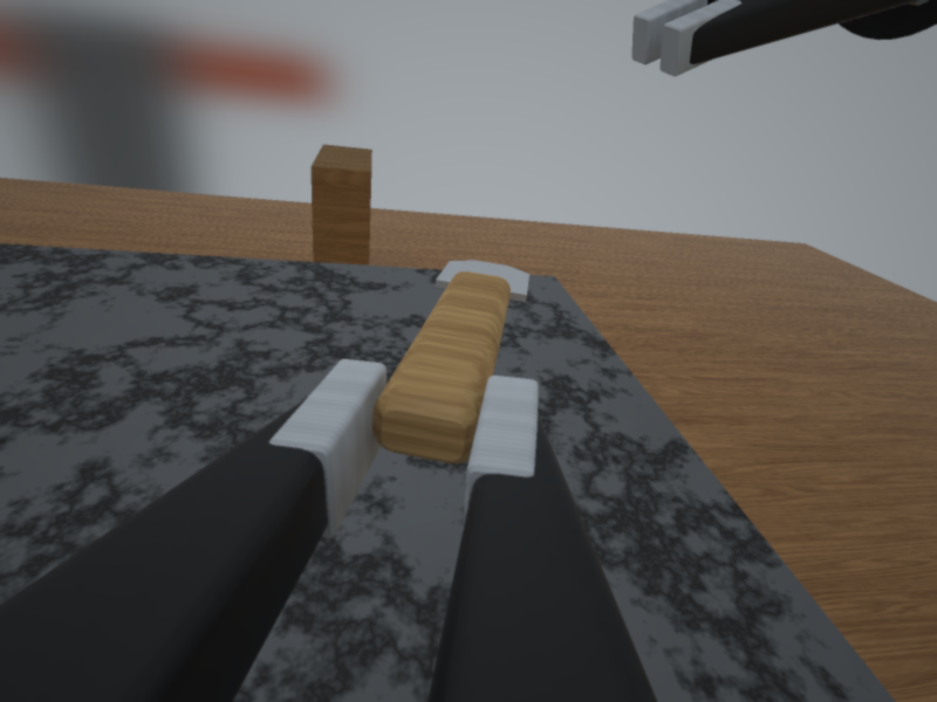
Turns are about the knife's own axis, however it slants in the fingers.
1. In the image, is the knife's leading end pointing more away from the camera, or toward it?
Away
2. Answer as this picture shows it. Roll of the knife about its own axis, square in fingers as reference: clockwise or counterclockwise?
Clockwise
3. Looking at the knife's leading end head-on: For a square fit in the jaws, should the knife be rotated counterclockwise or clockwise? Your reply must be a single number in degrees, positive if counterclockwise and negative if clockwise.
-4
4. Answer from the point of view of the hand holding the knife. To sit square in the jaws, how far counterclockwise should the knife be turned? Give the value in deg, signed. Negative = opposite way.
4
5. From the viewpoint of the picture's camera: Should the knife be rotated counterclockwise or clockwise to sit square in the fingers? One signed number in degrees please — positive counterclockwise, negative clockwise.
4
